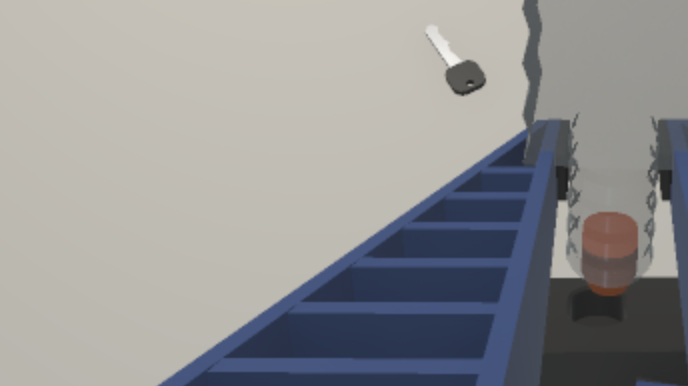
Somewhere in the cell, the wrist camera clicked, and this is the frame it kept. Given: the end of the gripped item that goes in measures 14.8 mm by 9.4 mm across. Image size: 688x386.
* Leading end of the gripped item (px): [608, 278]
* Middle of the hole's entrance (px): [597, 305]
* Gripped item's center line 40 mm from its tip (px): [617, 63]
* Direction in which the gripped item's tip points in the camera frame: [-0.02, 0.89, 0.45]
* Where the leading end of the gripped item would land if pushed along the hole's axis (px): [608, 319]
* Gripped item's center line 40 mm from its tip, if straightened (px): [606, 51]

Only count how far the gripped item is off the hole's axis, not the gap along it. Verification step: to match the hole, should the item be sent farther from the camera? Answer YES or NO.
YES

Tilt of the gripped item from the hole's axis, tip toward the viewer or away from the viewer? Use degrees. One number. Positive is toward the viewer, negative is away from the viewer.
-9

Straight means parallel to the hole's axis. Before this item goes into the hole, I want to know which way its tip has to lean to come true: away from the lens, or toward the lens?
Toward the lens

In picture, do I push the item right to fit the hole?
No

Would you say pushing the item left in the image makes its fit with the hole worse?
No

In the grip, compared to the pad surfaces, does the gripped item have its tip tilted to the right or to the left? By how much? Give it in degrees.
Left, 2°

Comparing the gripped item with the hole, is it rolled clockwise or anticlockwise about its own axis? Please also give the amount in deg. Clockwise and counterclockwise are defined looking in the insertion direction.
Clockwise, 2°

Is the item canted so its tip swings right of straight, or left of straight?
Left

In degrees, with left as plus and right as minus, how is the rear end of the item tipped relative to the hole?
-2°
